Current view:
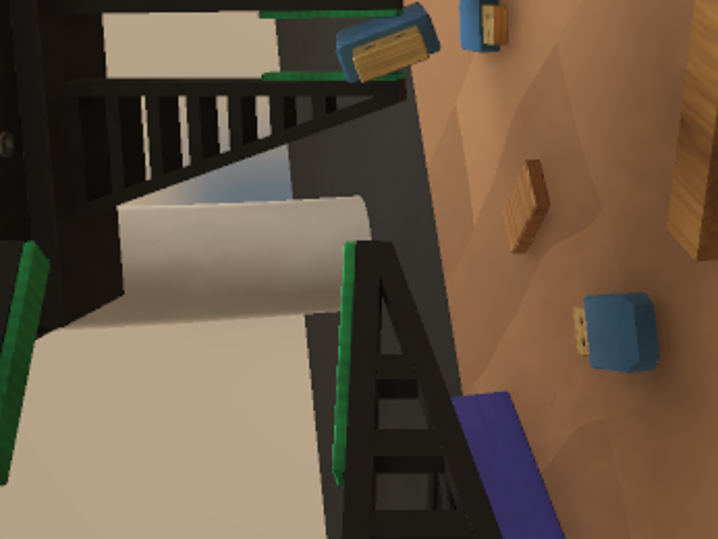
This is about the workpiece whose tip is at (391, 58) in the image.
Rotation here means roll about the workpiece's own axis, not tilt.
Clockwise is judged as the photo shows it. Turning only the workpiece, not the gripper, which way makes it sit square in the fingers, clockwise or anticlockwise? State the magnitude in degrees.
clockwise, 19°
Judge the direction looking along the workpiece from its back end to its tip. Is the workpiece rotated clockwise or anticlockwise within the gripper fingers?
clockwise
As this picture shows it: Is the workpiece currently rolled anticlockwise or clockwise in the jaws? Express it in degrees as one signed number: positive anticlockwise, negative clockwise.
+19
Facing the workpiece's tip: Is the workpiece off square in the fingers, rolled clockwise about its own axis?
no
